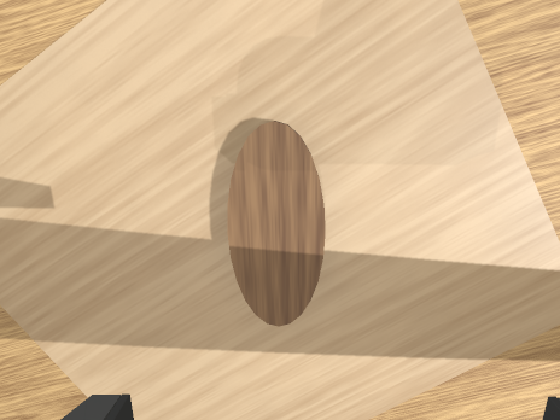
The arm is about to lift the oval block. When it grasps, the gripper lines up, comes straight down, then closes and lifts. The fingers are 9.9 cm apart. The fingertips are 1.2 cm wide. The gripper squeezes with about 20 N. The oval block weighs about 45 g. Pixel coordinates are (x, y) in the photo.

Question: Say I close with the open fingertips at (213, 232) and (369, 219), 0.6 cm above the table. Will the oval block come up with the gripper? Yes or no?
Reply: Yes
